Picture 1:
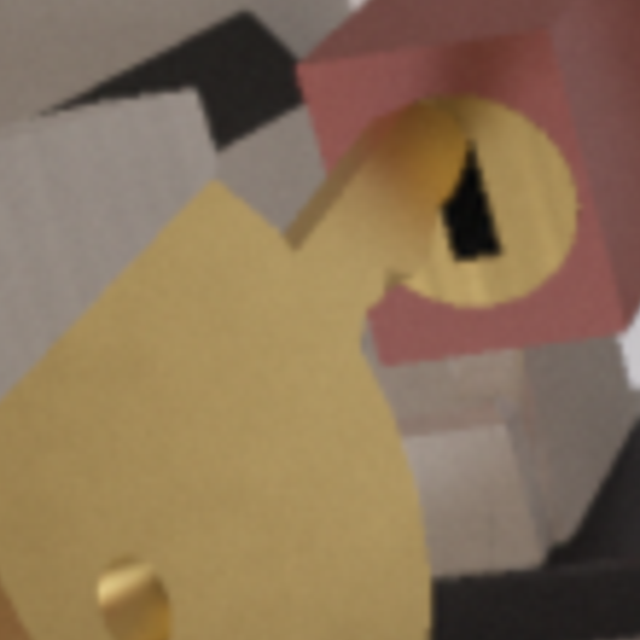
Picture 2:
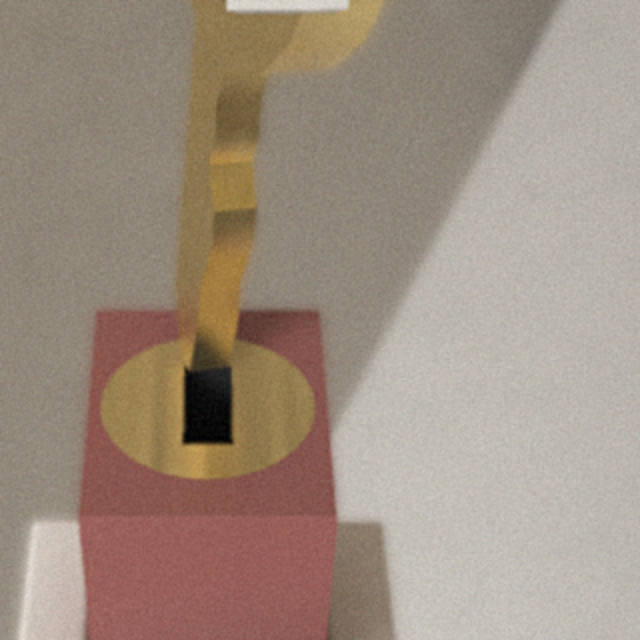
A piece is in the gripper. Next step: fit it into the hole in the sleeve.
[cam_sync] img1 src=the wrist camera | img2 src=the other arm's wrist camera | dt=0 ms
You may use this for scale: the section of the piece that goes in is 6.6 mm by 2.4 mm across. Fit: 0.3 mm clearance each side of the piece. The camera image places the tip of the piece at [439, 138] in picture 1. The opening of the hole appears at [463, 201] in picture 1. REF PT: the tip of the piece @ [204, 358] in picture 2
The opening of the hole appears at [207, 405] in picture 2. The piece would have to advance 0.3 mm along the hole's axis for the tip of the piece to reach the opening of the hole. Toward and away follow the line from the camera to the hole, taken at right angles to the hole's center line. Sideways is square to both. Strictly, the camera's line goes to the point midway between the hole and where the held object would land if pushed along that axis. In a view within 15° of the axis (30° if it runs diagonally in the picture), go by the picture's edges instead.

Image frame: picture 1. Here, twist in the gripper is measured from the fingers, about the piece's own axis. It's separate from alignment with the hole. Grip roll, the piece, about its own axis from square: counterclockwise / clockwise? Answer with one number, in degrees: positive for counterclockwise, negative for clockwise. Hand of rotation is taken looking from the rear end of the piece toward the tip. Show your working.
Across its tip, its midline runs from [430, 123] to [449, 153]
Square in the fingers, that would run from [435, 121] to [444, 155]
So it's rolled about 16° counterclockwise
Final answer: 16

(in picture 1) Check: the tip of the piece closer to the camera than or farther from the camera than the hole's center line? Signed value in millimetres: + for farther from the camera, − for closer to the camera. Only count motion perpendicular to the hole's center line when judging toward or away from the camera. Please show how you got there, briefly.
Picture 1: tip at [439, 138], hole at [463, 201]
Picture 2: tip at [204, 358], hole at [207, 405]
Let g be the gap along the axis, d the offset away from picture 1's camera, and s the offset to the right in picture 1
s ≈ -3.1 mm
In picture 1 it looks -1.9 mm out along the axis: 0.55 g + 0.84 d + 0.02 s = -1.9
In picture 2 it looks 2.8 mm out along the axis: 0.76 g - 0.42 d - 0.5 s = 2.8
Solving: g = 0.3 mm, d = -2.4 mm
Final answer: -2.4

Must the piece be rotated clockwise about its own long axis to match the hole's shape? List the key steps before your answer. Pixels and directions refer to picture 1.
Across its tip, its midline runs from [430, 123] to [449, 153]
Matched to the hole, that would run from [435, 121] to [444, 155]
So it's rolled about 16° counterclockwise
Final answer: Yes

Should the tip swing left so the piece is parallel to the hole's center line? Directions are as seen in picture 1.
No

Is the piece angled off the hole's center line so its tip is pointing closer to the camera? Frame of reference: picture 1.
No

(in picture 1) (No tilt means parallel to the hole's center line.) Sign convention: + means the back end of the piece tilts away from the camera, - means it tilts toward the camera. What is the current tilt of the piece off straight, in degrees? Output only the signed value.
-4
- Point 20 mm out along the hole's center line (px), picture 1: [306, 397]
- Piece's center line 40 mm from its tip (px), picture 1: [129, 579]
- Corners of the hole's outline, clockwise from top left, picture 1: [421, 146], [473, 138], [505, 255], [453, 263]
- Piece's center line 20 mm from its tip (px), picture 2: [236, 44]
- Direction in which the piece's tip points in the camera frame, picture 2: [-0.08, 0.67, 0.74]
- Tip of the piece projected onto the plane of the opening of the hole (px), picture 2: [204, 362]
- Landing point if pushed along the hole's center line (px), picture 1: [441, 136]
